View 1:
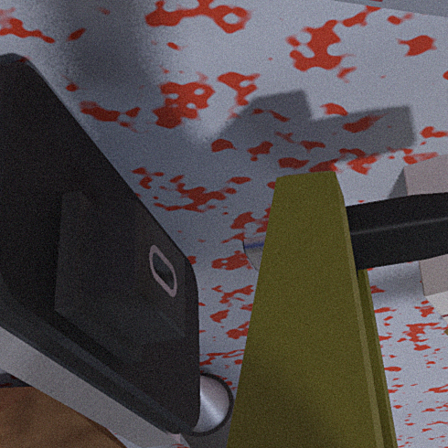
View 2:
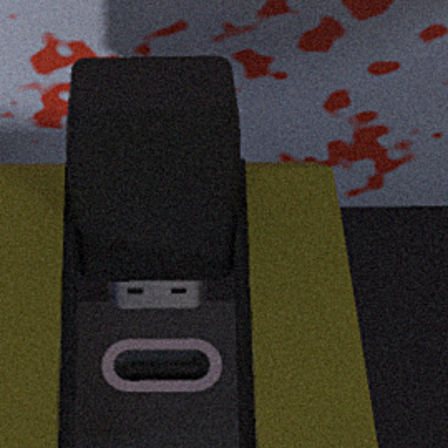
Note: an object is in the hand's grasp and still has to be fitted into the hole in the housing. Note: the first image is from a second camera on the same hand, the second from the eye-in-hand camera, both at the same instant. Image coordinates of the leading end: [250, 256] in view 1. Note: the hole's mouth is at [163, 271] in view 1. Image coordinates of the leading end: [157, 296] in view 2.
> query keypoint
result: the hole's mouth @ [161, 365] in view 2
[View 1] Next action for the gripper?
It's lined up and straight, so slide it straight in.
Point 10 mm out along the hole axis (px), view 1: [228, 260]
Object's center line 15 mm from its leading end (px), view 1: [351, 239]
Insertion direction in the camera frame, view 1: [-0.98, 0.17, 0.13]
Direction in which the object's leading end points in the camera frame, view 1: [-0.98, 0.16, 0.14]
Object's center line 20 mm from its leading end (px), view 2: [154, 169]
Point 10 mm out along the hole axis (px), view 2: [161, 314]
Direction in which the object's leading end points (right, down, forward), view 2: [0.02, 0.53, 0.85]
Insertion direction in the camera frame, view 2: [0.01, 0.54, 0.84]
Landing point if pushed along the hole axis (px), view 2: [158, 365]
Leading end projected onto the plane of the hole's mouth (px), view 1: [162, 270]
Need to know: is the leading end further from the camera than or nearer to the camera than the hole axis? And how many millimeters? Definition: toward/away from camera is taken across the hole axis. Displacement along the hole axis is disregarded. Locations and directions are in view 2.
0.0 mm
